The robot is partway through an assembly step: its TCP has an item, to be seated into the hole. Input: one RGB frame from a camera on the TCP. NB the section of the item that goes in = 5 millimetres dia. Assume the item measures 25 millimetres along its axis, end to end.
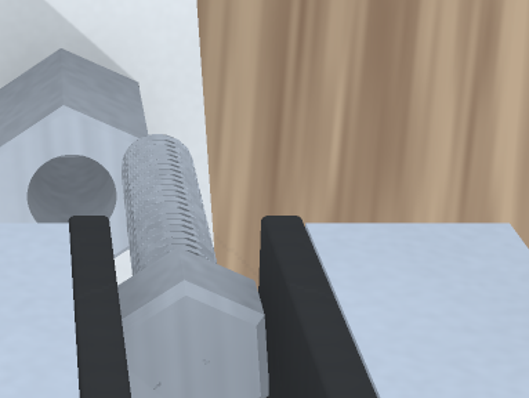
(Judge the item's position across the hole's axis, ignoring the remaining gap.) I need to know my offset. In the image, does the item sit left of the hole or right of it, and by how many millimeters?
Right of it, 6.1 mm

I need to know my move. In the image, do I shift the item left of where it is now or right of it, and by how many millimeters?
Left of it, 6.1 mm

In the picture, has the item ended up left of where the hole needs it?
No

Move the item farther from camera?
Yes

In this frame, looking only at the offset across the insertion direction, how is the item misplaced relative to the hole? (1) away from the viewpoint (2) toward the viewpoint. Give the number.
2
